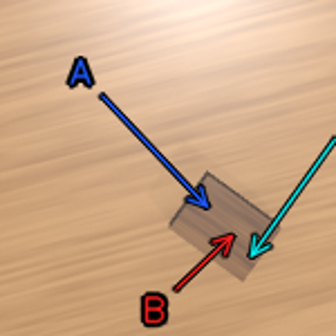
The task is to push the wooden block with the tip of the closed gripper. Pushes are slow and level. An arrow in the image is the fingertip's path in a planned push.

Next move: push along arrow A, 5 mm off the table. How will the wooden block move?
It slides along with almost no turn.
